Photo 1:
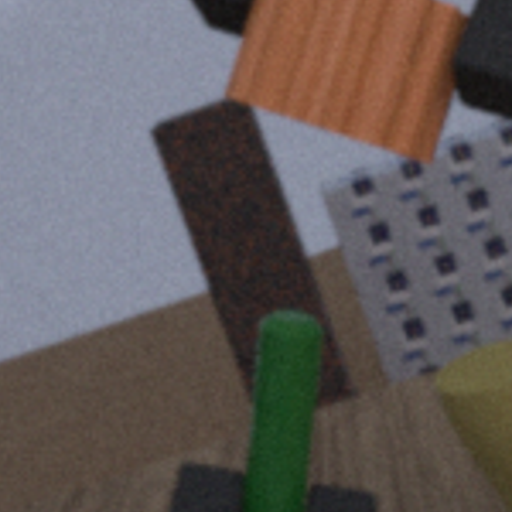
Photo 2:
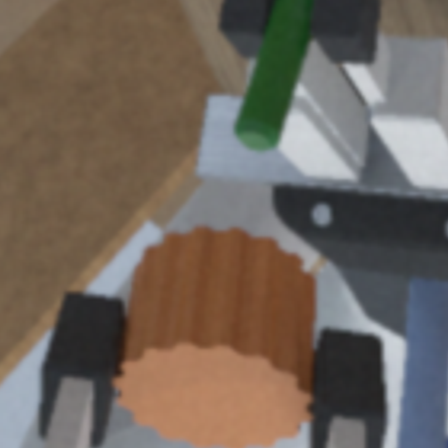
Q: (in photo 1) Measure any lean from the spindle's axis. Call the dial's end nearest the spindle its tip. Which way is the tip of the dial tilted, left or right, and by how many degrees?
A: Left, 12 degrees
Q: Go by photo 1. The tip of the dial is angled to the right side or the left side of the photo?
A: It is angled to the left side.
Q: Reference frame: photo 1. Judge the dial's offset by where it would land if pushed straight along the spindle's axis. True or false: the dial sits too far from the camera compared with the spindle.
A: False
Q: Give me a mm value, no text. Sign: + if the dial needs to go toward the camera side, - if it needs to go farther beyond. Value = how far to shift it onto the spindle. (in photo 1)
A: -1.5
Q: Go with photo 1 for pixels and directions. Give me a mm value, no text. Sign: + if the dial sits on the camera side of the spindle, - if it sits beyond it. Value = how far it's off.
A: 1.5
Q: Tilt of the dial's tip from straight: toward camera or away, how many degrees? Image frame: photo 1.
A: Toward, 5°
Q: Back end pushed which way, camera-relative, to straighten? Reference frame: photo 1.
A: Toward the camera.
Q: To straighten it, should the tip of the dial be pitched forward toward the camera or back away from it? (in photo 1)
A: The tip should be pitched back away from the camera.
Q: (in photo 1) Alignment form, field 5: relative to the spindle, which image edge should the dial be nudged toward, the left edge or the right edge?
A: Left edge
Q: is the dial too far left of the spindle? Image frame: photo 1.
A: no
